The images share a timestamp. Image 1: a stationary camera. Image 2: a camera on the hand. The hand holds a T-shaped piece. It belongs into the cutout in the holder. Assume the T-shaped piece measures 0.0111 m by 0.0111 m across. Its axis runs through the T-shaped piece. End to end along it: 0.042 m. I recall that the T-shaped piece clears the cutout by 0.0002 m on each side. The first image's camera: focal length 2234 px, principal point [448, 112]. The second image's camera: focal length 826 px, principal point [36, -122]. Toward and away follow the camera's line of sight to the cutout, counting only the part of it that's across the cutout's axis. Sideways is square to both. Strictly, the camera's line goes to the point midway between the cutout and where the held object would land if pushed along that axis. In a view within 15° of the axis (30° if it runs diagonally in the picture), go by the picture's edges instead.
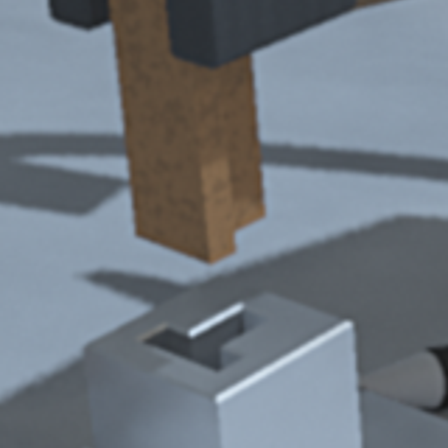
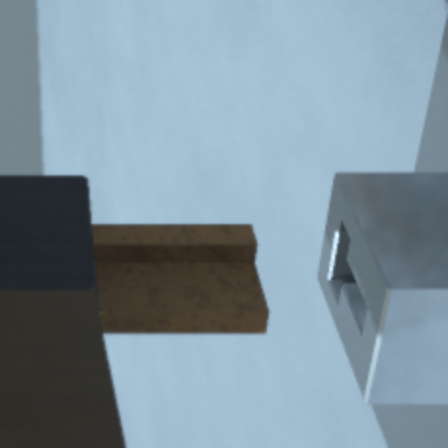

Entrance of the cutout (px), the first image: [217, 332]
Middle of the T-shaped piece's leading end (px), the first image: [213, 231]
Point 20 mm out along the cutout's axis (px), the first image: [200, 156]
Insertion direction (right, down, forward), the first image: [0.05, 0.92, 0.38]
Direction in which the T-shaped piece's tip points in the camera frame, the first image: [0.05, 0.92, 0.38]
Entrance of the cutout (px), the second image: [348, 282]
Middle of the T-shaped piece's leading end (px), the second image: [257, 286]
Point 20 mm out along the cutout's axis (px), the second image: [199, 282]
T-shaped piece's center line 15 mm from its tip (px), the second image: [146, 286]
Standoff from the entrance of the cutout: 12.1 mm
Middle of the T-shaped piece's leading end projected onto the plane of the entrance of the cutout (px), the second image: [346, 286]
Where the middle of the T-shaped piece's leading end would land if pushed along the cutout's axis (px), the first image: [223, 336]

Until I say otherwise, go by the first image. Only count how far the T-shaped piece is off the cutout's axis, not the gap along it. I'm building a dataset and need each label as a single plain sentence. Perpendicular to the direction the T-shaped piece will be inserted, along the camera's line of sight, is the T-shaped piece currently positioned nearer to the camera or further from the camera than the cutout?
It is positioned nearer to the camera.

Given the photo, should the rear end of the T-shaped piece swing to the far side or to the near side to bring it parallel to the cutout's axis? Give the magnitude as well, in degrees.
0°
